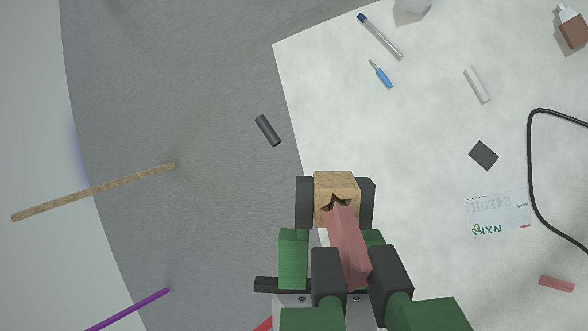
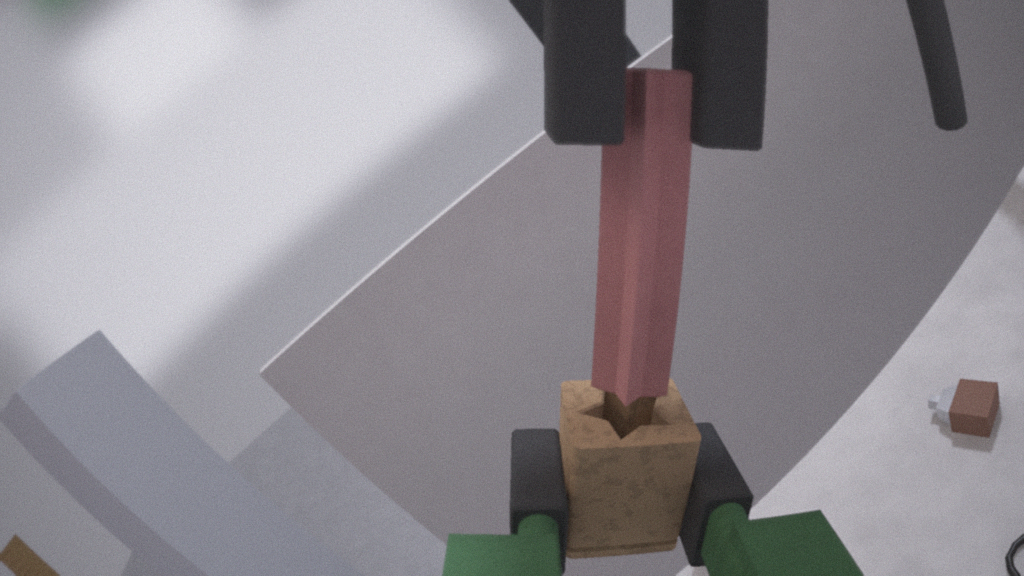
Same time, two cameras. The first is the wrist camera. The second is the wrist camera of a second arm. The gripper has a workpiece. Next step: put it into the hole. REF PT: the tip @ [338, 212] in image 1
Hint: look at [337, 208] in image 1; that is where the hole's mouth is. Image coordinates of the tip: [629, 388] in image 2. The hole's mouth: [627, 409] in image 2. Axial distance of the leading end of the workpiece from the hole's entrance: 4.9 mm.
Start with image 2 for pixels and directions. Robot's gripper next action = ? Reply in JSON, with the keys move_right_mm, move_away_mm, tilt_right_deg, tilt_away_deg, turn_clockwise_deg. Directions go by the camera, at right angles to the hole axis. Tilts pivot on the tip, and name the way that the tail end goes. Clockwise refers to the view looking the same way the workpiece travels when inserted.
{"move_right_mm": 0.0, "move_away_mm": 0.0, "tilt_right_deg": 0, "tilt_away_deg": 0, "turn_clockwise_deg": 0}
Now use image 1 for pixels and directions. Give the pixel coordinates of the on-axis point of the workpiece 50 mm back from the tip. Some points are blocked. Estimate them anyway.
[353, 269]
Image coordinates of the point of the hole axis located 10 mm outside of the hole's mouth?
[340, 217]
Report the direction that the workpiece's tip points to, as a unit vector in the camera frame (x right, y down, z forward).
[0.01, -0.29, 0.96]
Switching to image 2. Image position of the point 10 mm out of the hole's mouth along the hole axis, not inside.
[632, 364]
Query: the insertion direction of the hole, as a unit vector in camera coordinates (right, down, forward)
[0.01, 0.93, 0.37]
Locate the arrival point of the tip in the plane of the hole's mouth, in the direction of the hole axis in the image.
[627, 409]
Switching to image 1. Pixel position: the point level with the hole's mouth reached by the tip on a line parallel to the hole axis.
[337, 208]
